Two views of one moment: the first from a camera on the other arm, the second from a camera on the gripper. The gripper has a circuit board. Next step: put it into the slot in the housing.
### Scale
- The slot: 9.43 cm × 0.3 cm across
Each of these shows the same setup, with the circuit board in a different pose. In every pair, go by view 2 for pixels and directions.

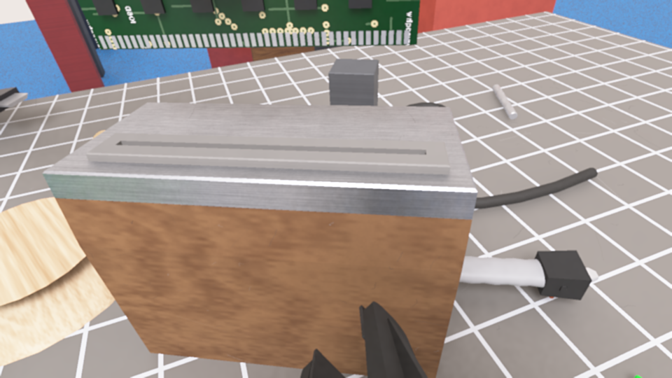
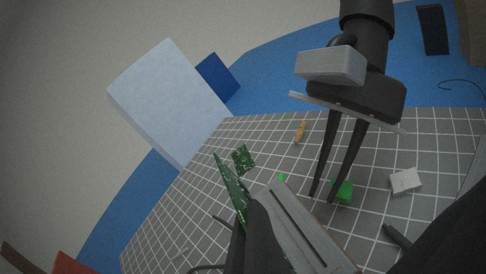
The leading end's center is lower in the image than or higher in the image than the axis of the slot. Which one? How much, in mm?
lower, 11 mm
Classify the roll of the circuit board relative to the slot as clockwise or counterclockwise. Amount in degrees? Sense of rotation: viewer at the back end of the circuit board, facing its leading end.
0°
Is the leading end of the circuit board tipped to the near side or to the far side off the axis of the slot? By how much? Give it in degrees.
far side, 3°

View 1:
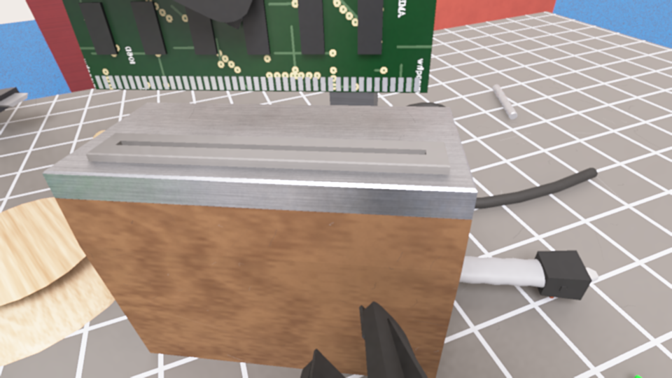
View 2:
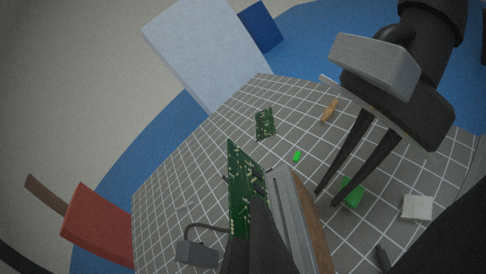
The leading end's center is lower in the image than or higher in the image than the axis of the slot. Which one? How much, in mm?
0 mm
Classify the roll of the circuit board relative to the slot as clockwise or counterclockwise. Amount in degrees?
0°
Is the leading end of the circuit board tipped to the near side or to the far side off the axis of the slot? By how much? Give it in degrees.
0°
